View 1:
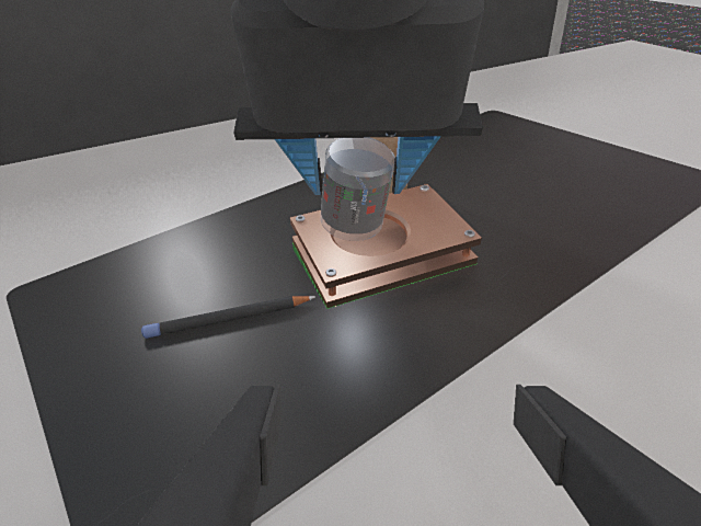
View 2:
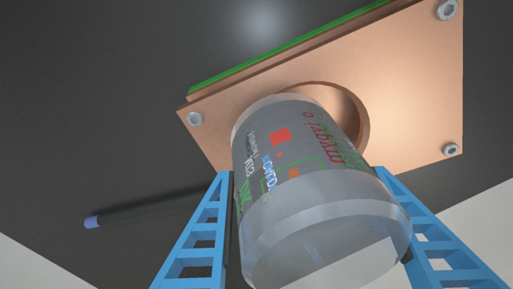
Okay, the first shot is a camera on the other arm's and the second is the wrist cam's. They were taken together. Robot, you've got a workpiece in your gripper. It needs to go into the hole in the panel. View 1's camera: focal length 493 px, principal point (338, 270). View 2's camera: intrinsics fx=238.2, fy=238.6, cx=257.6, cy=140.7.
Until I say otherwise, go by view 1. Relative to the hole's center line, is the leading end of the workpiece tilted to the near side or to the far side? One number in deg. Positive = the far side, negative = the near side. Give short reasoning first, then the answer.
Leading end at (351, 221)
50 mm back along its center line: (360, 155)
If it were straight, that would be at (349, 151)
The difference has a component of 3.5 px to the near side
At about 0.84 px/mm, that's 3.5 / 0.84 = 4.2 mm
Its tail end leans asin(4.2 / 50) = 5° that way, so its leading end points to the far side
Answer: 5
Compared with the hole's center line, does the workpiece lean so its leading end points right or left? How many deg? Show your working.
Leading end at (351, 221)
50 mm back along its center line: (360, 155)
If it were straight, that would be at (349, 151)
The difference has a component of 10.8 px right
At about 1.74 px/mm, that's 10.8 / 1.74 = 6.2 mm
Its tail end leans asin(6.2 / 50) = 7° that way, so its leading end points left
Answer: Left, 7°
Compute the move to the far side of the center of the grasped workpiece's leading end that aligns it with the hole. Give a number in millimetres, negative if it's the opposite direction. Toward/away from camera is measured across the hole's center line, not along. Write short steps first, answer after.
View 1: leading end at (351, 221), hole at (370, 230)
View 2: leading end at (280, 137), hole at (308, 141)
Let g be the gap along the axis, d the offset away from view 1's camera, and s the offset to the right in view 1
s ≈ -12.2 mm
In view 1 it looks 5.4 mm out along the axis: 0.8 g + 0.6 d + 0.01 s = 5.4
In view 2 it looks -5.3 mm out along the axis: 0.55 g - 0.77 d + 0.33 s = -5.3
Solving: g = 3.7 mm, d = 4.3 mm
Answer: -4.3
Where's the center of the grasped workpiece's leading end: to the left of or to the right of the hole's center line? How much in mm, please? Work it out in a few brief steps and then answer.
Leading end at (351, 221), hole at (370, 230)
Gap along the axis ≈ 3.7 mm
Pushed straight in, it lands at (351, 226)
Its miss has a component of 19.0 px left
Scale that way ≈ 1.55 px/mm
Offset = 19.0 / 1.55 = 12.3 mm
Answer: Left, 12.3 mm
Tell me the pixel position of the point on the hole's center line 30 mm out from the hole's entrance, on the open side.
(370, 190)
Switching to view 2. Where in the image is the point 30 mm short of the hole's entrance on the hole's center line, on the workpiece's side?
(327, 189)
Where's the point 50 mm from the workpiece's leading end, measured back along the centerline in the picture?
(327, 258)
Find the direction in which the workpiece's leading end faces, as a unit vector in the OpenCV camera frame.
[-0.14, -0.58, 0.80]
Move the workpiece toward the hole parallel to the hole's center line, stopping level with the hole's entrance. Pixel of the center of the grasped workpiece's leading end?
(279, 132)
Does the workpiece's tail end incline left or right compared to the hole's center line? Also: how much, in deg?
Right, 5°
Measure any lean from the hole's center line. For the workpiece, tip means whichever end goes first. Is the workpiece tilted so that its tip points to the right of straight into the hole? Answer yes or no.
no
